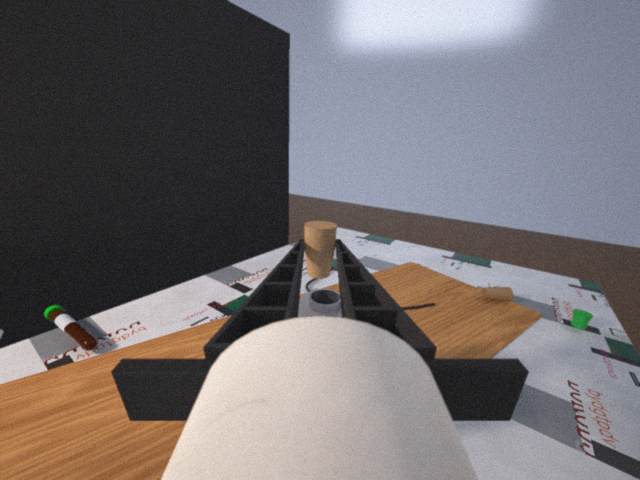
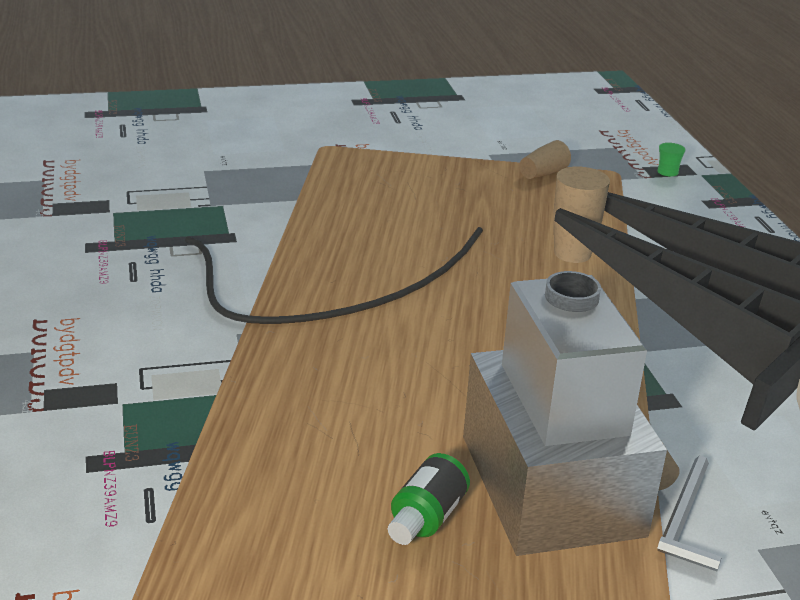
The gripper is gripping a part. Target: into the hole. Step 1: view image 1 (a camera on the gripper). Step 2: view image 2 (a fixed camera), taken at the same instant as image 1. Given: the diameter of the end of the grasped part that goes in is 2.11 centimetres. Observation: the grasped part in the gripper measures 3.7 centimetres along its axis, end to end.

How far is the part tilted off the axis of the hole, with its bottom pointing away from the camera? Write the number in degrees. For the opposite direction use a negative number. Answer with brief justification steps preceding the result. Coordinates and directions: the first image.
If it were straight, the part would be seen about 65° from end-on
It's seen about 65° from end-on
Its back end leans 65 - 65 = 0°
Final answer: 0
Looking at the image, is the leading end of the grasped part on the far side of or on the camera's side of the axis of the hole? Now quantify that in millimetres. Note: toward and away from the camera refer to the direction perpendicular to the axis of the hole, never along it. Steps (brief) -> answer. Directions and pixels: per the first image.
The first image: bottom at (318, 273), hole at (325, 296)
The second image: bottom at (572, 253), hole at (573, 284)
Let g be the gap along the axis, d the offset away from the first image's camera, and s the offset to the right in the first image
s ≈ -5.7 mm
In the first image it looks 15.9 mm out along the axis: 0.87 g + 0.49 d + 0.01 s = 15.9
In the second image it looks -2.4 mm across the axis (right is positive): -0.85 d + 0.53 s = -2.4
Solving: g = 18.8 mm, d = -0.7 mm
Final answer: 0.7 mm to the camera's side
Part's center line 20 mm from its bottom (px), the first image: (319, 247)
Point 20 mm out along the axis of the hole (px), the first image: (326, 272)
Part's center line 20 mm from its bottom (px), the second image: (578, 213)
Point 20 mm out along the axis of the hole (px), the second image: (579, 246)
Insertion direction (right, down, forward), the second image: [-0.05, 0.85, 0.52]
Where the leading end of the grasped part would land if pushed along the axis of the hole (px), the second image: (567, 290)
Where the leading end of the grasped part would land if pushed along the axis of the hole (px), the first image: (317, 296)
